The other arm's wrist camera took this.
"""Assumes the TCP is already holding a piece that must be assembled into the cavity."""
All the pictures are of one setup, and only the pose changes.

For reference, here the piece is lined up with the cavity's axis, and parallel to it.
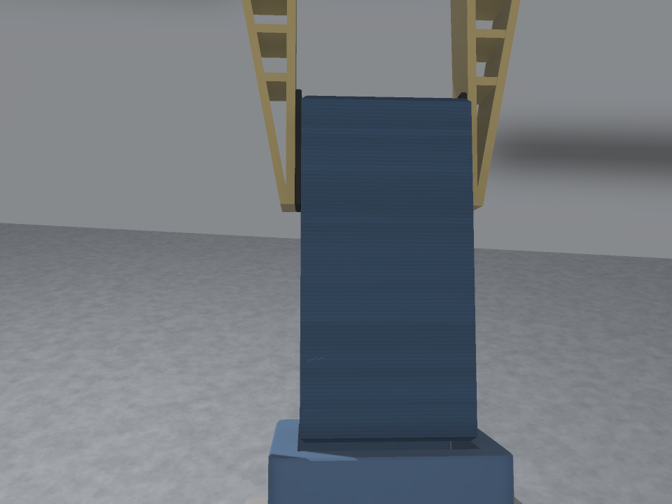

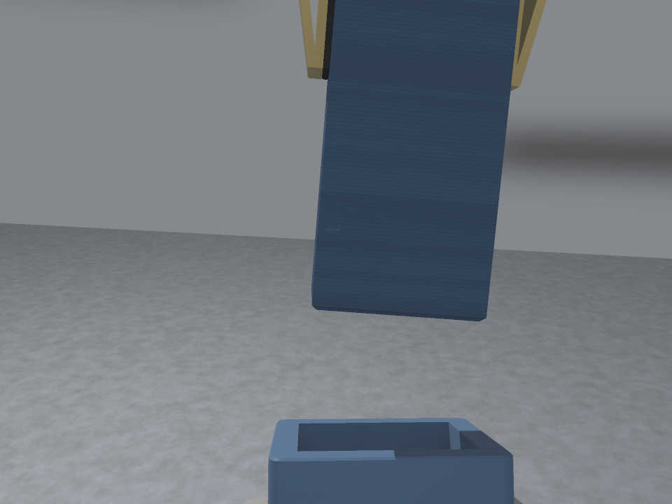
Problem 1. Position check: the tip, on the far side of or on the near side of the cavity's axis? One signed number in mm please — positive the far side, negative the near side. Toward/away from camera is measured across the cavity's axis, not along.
0.0

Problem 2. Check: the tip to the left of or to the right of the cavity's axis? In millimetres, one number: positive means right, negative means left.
2.1

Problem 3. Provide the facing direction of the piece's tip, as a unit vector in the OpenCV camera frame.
[-0.08, 0.99, 0.09]

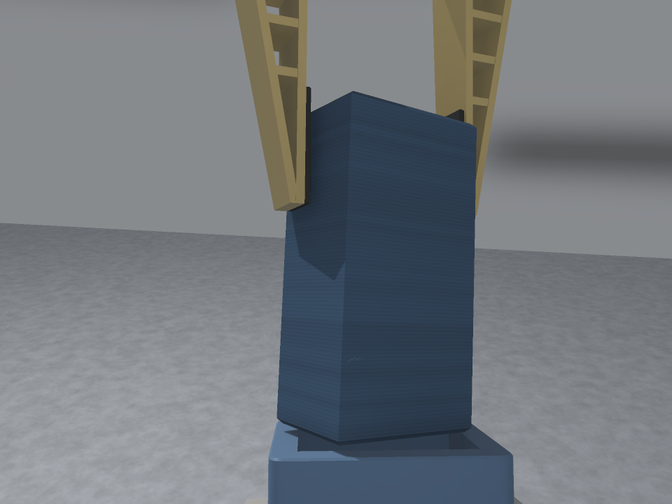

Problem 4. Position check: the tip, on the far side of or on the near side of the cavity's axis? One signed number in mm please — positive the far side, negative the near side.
2.7

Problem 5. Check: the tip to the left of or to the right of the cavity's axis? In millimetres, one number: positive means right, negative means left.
-1.6

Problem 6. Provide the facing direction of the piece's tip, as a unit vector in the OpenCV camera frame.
[-0.04, 0.99, -0.09]

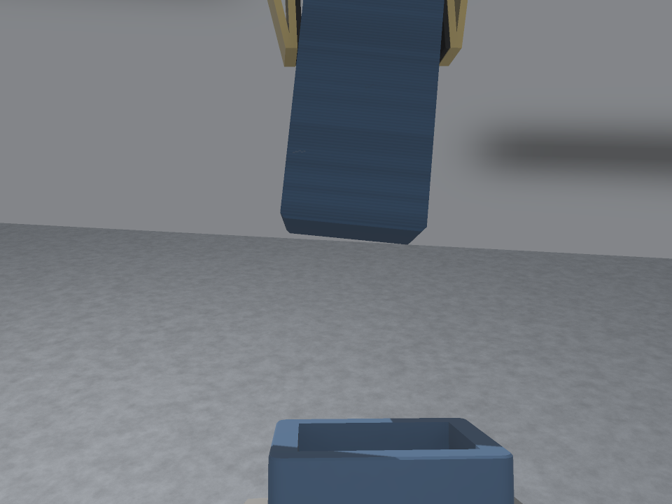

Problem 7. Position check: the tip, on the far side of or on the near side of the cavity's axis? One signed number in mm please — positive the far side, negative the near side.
18.9

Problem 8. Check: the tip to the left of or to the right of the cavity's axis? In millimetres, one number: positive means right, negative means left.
-6.4

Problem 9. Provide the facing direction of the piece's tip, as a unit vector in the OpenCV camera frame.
[-0.09, 0.99, -0.13]

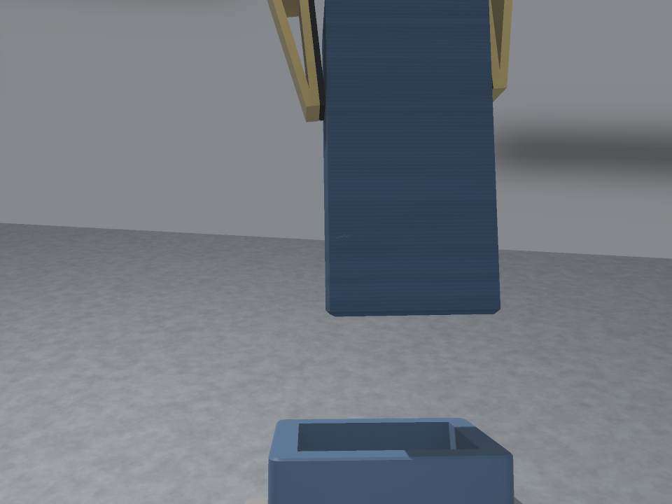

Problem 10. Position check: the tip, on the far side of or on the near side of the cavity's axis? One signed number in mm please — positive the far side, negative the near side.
2.8

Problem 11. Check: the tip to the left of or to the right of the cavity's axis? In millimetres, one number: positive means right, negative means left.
5.1

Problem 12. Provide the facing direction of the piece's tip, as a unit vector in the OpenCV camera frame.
[0.02, 1.00, -0.08]

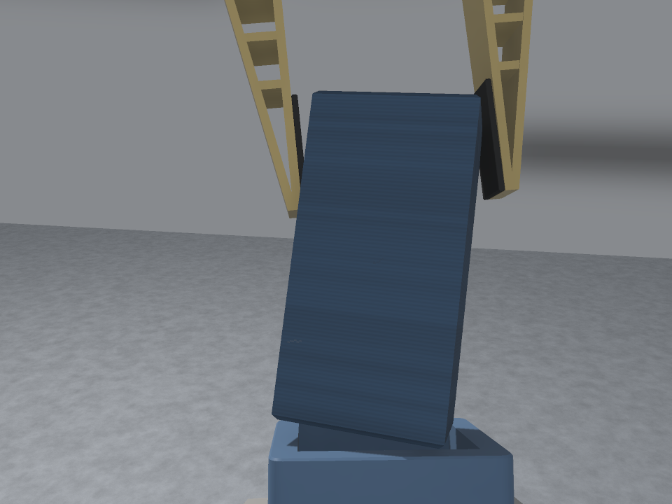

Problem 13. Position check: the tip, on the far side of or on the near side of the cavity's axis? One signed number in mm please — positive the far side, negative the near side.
-0.4

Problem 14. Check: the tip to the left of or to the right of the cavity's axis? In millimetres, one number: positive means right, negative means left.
-2.8

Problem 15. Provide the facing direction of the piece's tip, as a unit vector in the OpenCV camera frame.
[-0.12, 0.99, -0.08]

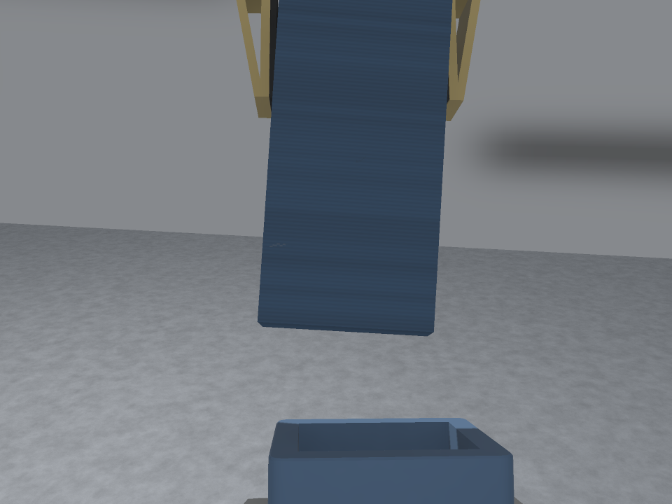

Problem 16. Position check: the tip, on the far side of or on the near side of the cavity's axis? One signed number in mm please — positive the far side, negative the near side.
-0.8

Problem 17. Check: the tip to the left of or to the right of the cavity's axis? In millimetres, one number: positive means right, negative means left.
-7.7

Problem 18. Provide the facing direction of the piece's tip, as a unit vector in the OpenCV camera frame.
[-0.06, 1.00, -0.04]
